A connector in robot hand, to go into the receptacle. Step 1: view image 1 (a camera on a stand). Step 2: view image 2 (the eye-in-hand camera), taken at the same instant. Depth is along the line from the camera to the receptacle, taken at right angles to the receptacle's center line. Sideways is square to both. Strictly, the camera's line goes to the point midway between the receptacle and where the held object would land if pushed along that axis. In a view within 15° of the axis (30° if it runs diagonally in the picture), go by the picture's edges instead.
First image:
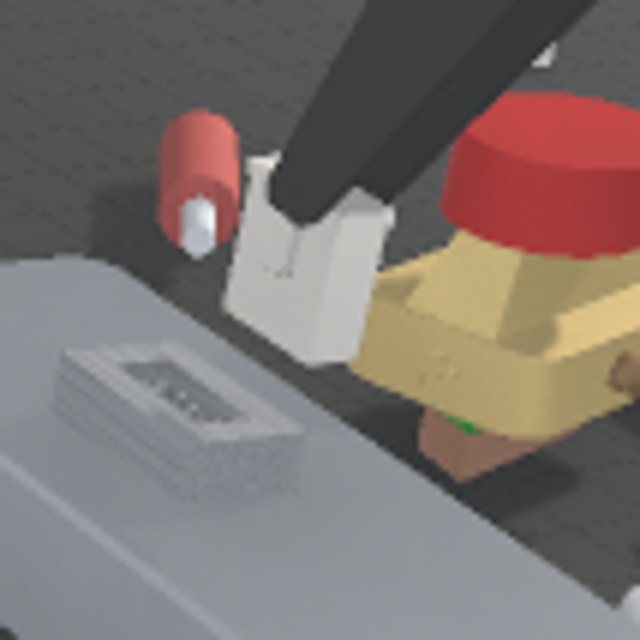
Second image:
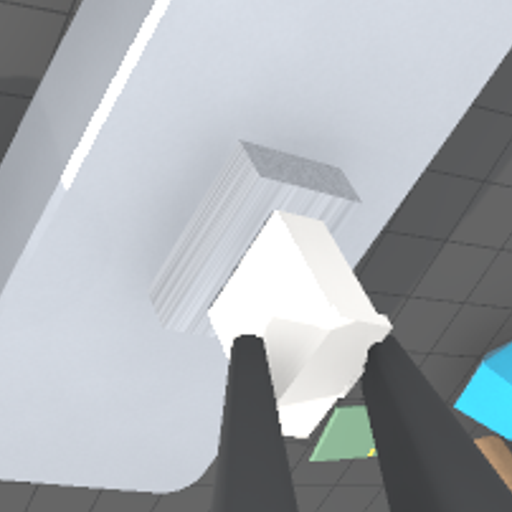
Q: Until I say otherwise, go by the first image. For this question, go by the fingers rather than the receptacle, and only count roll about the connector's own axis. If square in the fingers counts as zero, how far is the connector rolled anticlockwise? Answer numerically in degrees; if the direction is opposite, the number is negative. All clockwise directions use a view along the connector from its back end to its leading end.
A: -28
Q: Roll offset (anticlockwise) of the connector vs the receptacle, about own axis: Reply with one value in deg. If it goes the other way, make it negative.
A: 0
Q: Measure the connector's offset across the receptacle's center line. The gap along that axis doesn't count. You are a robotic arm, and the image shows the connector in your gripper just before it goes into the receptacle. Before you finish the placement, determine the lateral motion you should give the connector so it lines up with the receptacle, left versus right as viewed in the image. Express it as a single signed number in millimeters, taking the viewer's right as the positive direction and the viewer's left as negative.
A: -11.3 mm
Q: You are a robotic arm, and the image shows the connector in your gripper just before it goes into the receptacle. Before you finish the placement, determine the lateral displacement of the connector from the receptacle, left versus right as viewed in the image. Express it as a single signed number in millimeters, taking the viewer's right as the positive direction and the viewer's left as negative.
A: +11.3 mm
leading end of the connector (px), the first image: (288, 335)
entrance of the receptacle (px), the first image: (183, 391)
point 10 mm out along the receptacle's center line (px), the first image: (198, 319)
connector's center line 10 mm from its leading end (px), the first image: (304, 262)
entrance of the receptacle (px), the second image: (261, 266)
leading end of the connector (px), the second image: (263, 266)
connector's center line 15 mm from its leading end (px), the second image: (306, 348)
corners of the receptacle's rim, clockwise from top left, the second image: (271, 211), (318, 223), (253, 317), (206, 309)
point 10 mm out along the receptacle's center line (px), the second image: (286, 315)
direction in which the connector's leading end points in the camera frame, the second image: [-0.30, -0.69, 0.66]
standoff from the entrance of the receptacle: 10.2 mm
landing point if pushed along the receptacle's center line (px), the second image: (238, 216)
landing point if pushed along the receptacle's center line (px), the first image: (271, 409)
